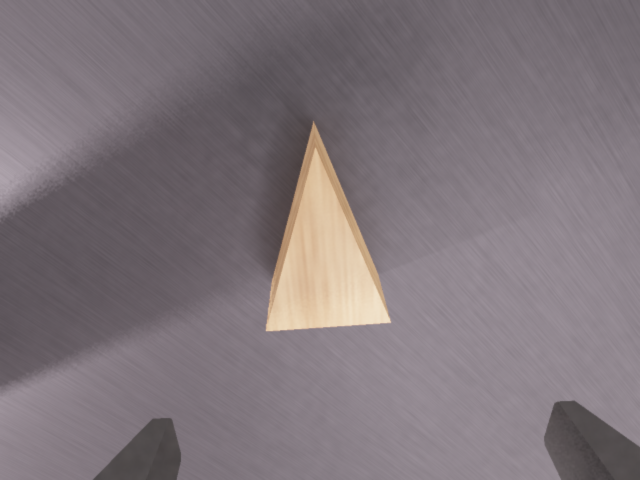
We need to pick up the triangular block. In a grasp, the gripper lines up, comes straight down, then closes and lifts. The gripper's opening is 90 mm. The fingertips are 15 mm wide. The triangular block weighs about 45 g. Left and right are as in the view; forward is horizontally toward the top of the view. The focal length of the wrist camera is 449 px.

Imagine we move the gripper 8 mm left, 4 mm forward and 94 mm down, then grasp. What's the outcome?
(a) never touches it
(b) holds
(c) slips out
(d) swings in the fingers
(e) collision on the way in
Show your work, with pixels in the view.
Open fingertips: (212, 238) and (426, 230)
Their height above the table: 19 mm
Way in: clear.
The fingers overlap it by 19 mm from their tips.
Width at the pads: 34 mm
Once gripped, the pads press on it about 20° from head-on.
Weight: about 45 g
Center of mass: (323, 251), 8 mm horizontally from the middle of where it's gripped
The pads can hold that.
Answer: b
